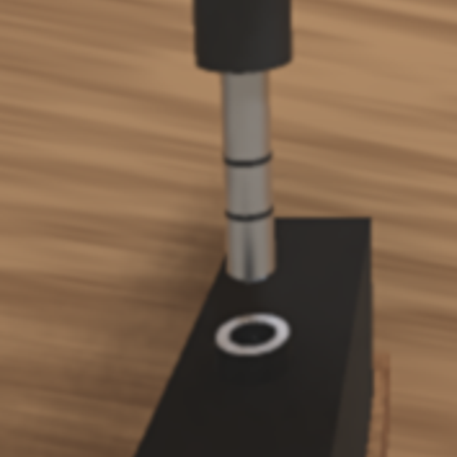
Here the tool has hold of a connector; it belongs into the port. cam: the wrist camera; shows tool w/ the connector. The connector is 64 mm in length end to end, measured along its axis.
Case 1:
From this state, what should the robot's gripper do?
It's lined up and straight, so push it straight in.

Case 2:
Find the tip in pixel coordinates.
[251, 274]

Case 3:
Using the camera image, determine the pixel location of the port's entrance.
[252, 334]

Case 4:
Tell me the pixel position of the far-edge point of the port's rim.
[252, 321]

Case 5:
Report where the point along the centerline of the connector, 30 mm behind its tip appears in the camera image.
[244, 60]

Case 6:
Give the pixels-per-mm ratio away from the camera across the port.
3.9

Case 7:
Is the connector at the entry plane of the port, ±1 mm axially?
no

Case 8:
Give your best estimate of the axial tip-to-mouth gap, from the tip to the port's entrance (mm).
9 mm

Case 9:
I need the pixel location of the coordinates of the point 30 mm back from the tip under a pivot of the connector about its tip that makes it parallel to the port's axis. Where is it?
[243, 60]

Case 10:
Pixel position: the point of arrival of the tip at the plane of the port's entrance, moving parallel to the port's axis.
[253, 334]
